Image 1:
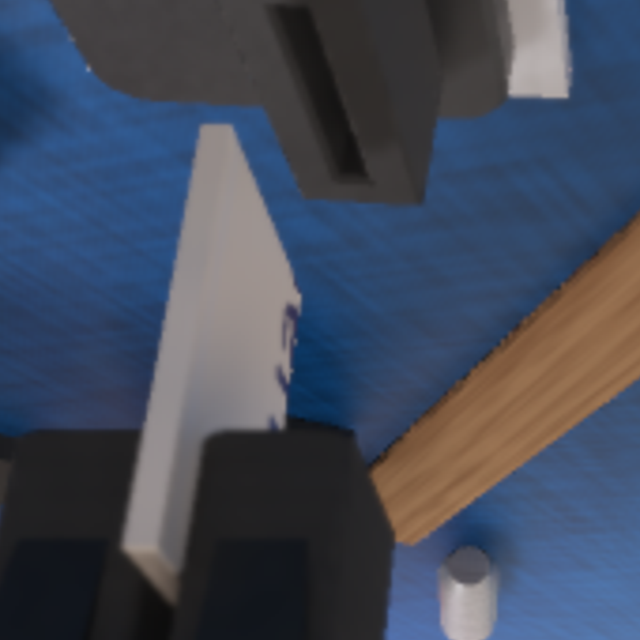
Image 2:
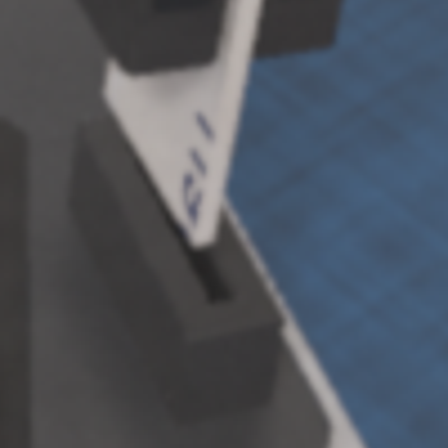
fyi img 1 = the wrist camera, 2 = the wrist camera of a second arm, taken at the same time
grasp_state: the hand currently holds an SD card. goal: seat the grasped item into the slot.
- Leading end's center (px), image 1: [256, 214]
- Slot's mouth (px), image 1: [324, 102]
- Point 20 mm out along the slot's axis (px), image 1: [278, 331]
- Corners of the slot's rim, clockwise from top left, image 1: [271, 8], [306, 10], [367, 182], [338, 180]
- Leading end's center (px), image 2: [156, 167]
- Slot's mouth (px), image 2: [178, 214]
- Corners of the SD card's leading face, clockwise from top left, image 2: [105, 96], [123, 93], [212, 243], [192, 246]
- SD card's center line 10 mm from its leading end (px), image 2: [170, 91]
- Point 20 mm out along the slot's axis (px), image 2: [197, 77]
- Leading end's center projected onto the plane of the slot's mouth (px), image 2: [148, 231]
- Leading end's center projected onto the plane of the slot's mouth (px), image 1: [278, 109]
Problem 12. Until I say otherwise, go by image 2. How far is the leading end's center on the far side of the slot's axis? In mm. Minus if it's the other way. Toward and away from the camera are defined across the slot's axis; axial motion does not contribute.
-3.1
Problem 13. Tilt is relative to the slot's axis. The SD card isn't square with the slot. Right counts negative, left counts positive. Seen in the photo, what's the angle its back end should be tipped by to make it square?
2°
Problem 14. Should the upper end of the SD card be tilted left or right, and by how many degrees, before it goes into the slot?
Left, 2 degrees
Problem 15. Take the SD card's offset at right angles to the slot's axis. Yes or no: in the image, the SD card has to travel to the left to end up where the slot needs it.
No
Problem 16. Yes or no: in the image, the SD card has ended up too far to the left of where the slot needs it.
Yes
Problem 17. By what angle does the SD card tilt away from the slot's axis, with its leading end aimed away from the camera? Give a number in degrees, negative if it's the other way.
-5
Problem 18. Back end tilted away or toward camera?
away
